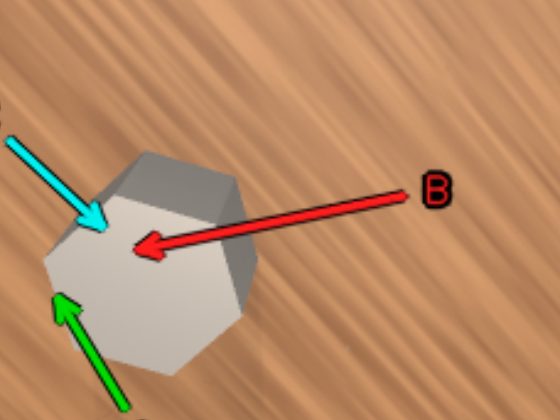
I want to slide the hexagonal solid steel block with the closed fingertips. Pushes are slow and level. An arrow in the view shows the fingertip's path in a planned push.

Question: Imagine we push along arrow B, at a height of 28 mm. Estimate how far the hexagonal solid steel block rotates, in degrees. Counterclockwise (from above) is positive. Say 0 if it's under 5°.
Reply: 30
